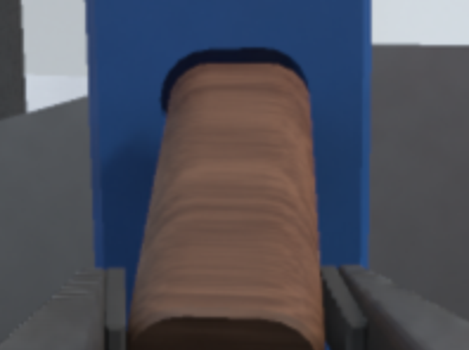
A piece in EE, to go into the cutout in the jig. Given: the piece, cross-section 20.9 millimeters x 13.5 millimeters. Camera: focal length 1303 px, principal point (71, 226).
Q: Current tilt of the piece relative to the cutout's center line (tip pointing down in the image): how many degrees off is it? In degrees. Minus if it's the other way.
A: -13
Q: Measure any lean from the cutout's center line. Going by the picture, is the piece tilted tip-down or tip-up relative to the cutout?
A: tip-up
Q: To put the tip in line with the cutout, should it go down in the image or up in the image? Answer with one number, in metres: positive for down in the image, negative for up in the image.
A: -0.0004
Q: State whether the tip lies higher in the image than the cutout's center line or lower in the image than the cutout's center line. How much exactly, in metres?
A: lower, 0.0004 m
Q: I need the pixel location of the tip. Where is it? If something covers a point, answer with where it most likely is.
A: (239, 104)
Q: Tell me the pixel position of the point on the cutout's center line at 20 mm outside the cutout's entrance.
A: (246, 119)
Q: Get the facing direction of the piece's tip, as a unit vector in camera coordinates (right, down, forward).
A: [0.14, -0.46, 0.88]
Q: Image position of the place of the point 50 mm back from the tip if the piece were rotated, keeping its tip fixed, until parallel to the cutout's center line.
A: (278, 170)
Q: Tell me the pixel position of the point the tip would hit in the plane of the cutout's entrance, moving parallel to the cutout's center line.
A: (237, 100)
